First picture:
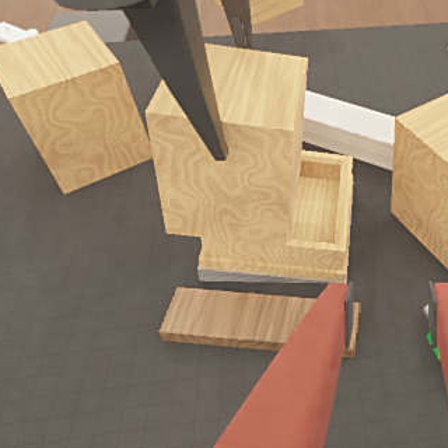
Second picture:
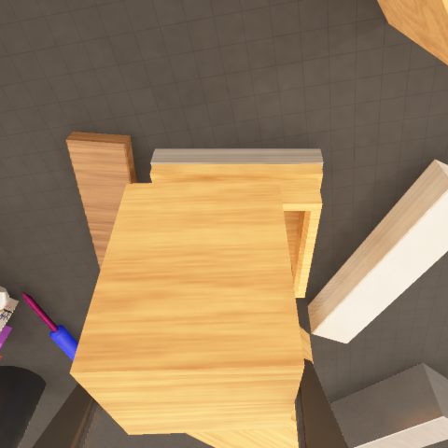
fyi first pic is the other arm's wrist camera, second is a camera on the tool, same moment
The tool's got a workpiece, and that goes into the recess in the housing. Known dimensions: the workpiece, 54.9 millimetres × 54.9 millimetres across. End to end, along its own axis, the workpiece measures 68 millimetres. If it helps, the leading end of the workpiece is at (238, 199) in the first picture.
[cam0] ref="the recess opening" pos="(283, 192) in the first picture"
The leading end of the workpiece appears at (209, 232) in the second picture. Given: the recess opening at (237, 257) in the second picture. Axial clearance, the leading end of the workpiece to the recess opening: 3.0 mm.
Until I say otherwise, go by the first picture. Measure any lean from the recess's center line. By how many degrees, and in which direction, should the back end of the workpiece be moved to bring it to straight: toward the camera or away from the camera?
2.4°, toward the camera
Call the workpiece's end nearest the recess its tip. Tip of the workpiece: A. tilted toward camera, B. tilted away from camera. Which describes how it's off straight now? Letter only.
A
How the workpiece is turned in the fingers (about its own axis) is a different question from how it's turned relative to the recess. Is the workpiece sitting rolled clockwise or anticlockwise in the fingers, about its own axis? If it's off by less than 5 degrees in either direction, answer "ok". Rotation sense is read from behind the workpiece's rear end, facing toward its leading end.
ok
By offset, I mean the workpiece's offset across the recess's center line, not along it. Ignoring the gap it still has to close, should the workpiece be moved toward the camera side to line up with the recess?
No
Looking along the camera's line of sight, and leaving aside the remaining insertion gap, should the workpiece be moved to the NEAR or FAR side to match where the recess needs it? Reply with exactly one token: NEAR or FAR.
FAR
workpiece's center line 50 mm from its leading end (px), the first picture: (235, 117)
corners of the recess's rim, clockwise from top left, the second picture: (165, 214), (305, 214), (294, 291), (184, 290)
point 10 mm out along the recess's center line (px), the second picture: (236, 275)
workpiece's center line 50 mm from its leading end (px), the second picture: (203, 348)
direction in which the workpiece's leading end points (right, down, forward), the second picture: [-0.03, -0.73, 0.68]
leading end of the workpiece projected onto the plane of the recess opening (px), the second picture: (210, 226)
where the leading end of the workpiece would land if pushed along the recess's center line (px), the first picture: (239, 203)
